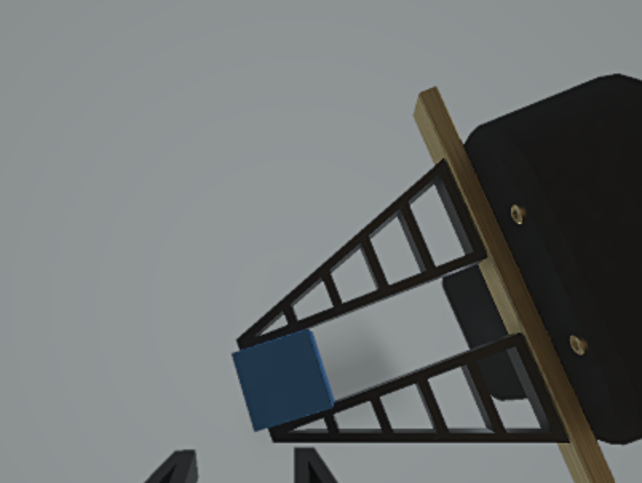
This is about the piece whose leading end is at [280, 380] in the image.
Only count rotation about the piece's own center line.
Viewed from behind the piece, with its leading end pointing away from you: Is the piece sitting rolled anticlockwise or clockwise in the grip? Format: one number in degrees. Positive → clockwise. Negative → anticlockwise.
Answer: -3.3

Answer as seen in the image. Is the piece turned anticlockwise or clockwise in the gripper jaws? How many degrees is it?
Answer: 3.3 deg clockwise
